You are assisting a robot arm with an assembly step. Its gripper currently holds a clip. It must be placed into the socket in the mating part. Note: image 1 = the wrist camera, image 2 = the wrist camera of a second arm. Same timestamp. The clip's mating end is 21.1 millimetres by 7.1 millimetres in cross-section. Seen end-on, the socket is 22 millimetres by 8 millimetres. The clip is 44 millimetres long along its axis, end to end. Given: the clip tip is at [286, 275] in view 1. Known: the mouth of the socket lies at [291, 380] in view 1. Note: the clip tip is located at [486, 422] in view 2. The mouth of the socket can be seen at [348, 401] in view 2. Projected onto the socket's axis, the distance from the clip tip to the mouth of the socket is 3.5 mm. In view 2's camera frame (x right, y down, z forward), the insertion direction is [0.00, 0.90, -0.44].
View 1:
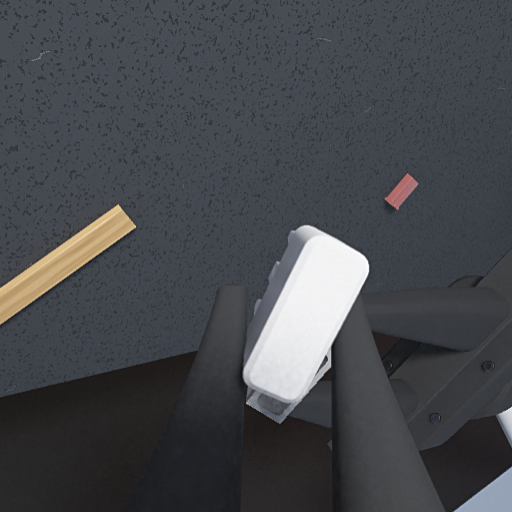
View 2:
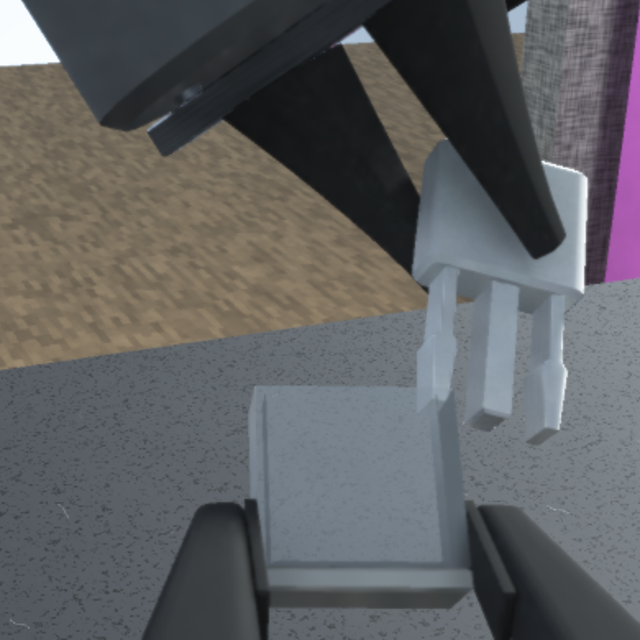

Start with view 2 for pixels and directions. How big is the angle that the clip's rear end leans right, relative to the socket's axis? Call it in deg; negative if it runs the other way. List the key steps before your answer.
Tip at [486, 422]
30 mm back along its center line: [499, 244]
If it were straight, that would be at [466, 236]
The difference has a component of 33.2 px right
At about 6.64 px/mm, that's 33.2 / 6.64 = 5.0 mm
Its rear end leans asin(5.0 / 30) = 10° that way, so its tip points left
So: 10
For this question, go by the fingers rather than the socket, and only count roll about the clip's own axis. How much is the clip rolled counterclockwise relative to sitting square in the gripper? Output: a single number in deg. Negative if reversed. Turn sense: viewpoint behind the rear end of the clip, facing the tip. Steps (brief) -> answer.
Across its tip, its midline runs from [424, 406] to [548, 438]
Square in the fingers, that would run from [441, 398] to [530, 445]
So it's rolled about 26° clockwise
So: -26
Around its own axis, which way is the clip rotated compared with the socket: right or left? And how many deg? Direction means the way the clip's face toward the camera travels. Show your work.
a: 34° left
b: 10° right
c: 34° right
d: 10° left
Across its tip, its midline runs from [424, 406] to [548, 438]
Matched to the socket, that would run from [421, 410] to [552, 434]
So it's rolled about 10° right
So: b
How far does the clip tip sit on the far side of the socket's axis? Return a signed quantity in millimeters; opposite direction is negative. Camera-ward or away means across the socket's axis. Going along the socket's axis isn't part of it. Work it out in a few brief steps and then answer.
View 2: tip at [486, 422], socket at [348, 401]
View 1: tip at [286, 275], socket at [291, 380]
Let g be the gap along the axis, d the offset away from view 2's camera, and s the offset to the right in view 2
s ≈ 18.3 mm
In view 2 it looks -3.9 mm out along the axis: 0.94 g - 0.33 d + 0.02 s = -3.9
In view 1 it looks -1.1 mm across the axis (right is positive): -0.65 d + 0.76 s = -1.1
Solving: g = 3.6 mm, d = 23.1 mm
So: 23.1
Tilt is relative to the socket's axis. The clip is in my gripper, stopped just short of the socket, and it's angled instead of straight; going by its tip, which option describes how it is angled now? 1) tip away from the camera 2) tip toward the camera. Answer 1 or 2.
2
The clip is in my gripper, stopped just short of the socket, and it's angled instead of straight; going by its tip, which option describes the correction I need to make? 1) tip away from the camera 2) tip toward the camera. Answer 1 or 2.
1
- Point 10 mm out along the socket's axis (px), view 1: [291, 401]
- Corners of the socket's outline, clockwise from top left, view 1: [305, 340], [330, 358], [278, 417], [253, 402]
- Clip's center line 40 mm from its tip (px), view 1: [302, 317]
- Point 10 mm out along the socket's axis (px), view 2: [343, 330]
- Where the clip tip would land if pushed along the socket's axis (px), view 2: [489, 446]
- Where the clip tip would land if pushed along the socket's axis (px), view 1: [286, 270]
